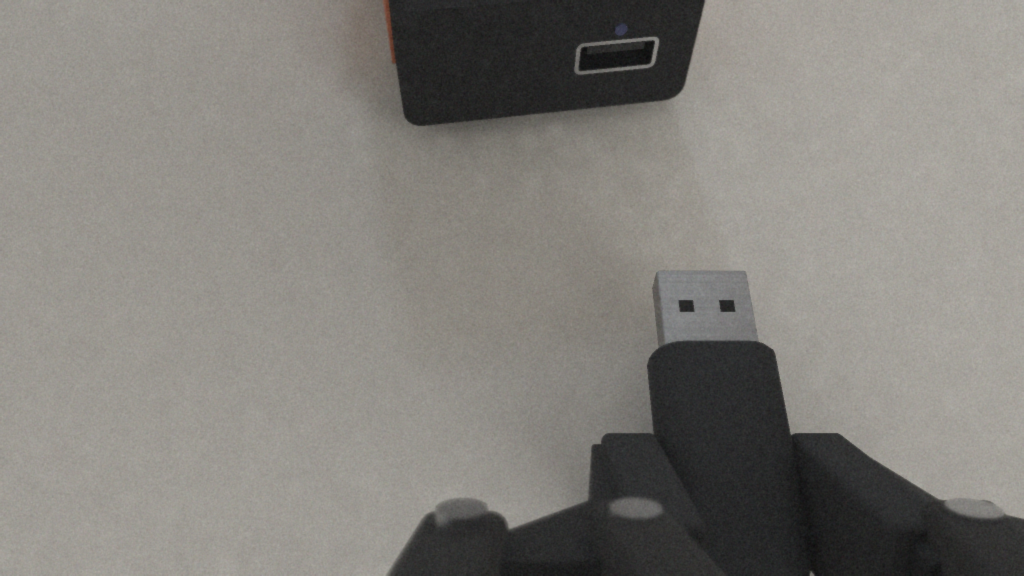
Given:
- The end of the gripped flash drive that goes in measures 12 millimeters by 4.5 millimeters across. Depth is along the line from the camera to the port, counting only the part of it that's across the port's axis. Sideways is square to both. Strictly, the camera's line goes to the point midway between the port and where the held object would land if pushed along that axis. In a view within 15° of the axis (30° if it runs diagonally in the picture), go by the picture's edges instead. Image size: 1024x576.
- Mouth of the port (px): [616, 55]
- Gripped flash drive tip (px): [698, 278]
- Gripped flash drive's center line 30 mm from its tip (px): [729, 495]
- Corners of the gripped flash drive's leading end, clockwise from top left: [656, 269], [746, 269], [738, 287], [651, 287]
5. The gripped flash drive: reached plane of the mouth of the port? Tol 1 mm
No
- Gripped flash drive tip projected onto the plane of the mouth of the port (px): [617, 71]
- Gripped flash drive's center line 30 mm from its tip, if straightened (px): [778, 485]
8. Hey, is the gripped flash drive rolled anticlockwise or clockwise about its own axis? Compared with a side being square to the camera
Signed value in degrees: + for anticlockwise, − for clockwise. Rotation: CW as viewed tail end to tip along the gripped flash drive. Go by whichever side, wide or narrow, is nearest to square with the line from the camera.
-15
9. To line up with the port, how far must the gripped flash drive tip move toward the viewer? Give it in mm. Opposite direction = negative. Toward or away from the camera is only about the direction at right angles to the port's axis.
3.2
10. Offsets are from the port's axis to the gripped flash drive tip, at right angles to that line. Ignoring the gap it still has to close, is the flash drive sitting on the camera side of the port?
No
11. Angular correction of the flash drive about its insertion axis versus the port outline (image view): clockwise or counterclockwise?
clockwise
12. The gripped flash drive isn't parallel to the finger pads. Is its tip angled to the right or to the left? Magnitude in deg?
0°
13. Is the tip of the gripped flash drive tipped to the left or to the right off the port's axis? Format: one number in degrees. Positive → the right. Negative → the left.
11
